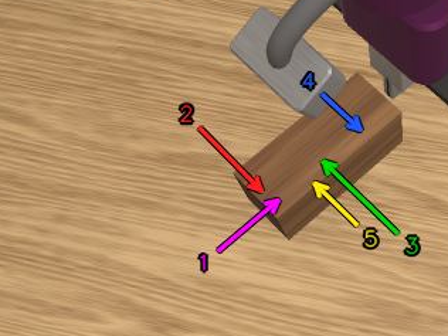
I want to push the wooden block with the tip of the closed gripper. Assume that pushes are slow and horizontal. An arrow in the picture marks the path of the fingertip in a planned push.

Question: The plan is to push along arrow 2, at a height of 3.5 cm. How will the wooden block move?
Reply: It slides, and turns counterclockwise by about 20° (seen from above).
